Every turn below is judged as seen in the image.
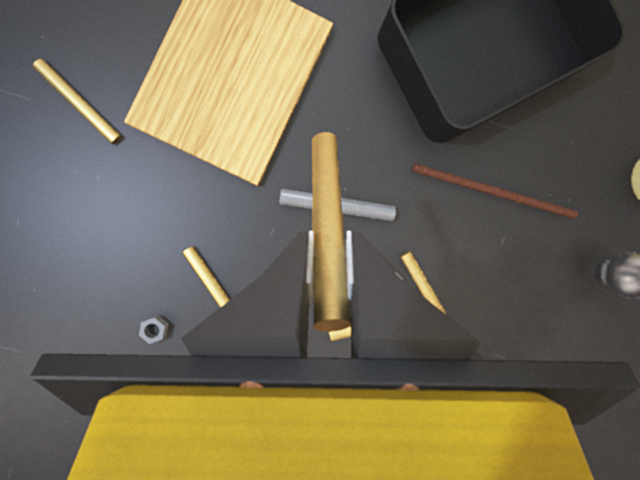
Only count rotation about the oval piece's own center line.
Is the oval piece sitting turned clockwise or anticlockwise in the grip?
Anticlockwise
